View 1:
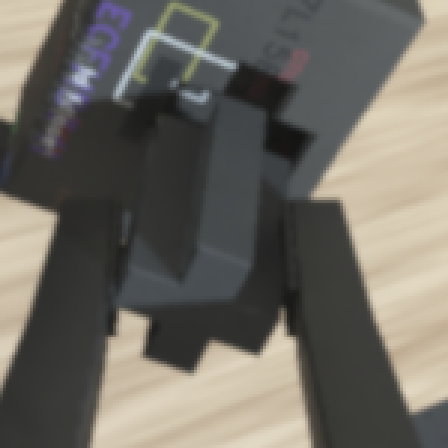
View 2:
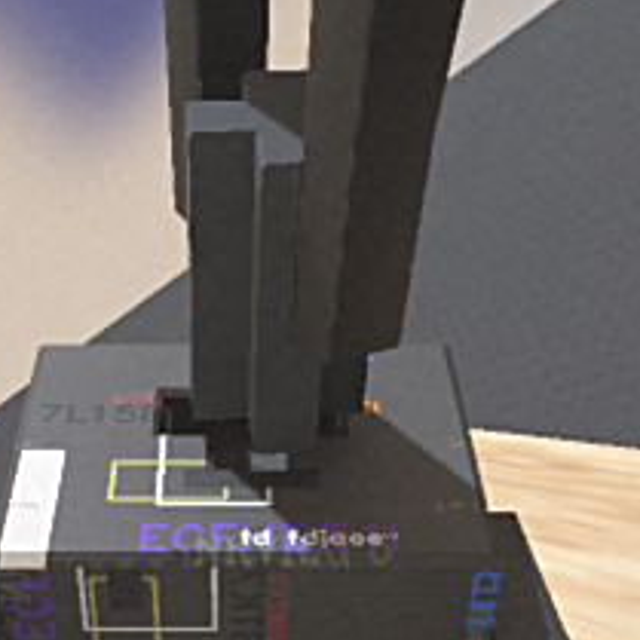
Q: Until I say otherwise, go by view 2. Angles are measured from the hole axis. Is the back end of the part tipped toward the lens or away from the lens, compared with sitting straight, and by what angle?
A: Toward the lens, 6°
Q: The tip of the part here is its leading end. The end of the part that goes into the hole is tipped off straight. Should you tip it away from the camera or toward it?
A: toward
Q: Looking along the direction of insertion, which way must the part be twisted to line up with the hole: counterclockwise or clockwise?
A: clockwise
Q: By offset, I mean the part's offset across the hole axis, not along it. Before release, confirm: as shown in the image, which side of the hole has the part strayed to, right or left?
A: Right
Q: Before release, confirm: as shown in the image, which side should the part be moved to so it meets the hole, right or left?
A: Left
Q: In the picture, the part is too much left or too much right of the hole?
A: Too much right
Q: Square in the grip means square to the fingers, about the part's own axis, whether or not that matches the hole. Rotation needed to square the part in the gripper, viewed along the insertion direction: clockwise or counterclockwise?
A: Counterclockwise
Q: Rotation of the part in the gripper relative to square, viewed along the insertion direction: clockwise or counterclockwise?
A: Clockwise
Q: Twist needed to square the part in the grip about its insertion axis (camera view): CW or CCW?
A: CCW
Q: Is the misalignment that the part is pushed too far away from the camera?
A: No
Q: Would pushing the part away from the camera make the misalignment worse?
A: No
